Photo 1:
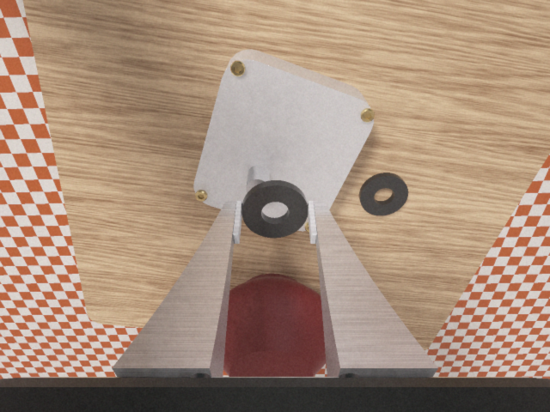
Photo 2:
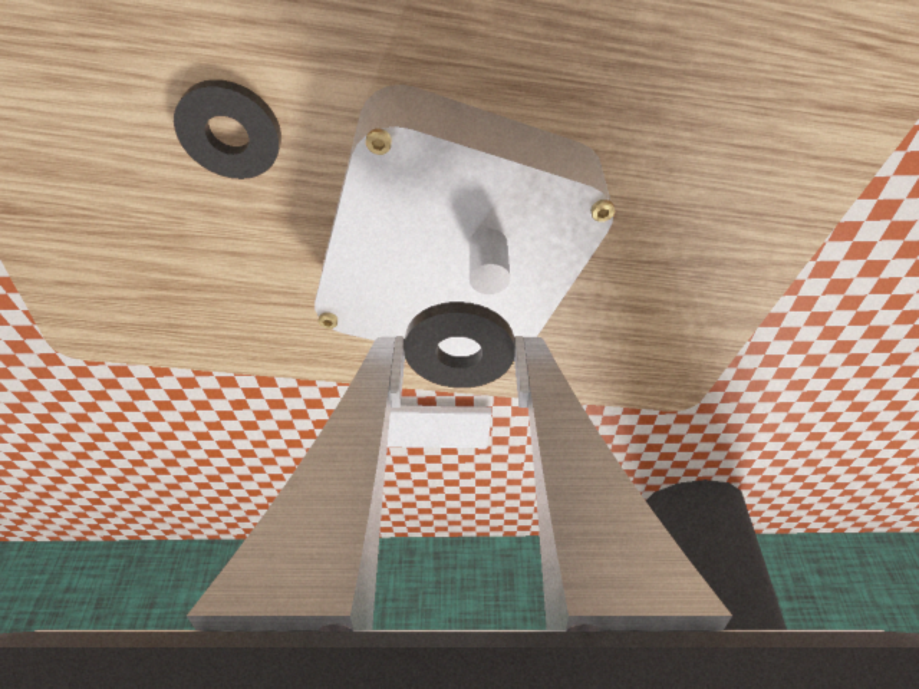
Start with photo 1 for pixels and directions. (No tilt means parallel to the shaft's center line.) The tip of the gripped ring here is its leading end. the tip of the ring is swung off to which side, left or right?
left
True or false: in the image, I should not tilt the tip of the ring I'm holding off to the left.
True
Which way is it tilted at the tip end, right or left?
left
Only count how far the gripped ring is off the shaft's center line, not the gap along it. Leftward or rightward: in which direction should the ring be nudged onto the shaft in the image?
Leftward
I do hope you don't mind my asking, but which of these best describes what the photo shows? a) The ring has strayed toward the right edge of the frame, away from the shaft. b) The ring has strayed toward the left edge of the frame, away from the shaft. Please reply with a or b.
a
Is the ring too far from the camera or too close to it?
Too close to the camera, by 3 mm.
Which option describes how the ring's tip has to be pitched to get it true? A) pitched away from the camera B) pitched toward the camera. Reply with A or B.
A
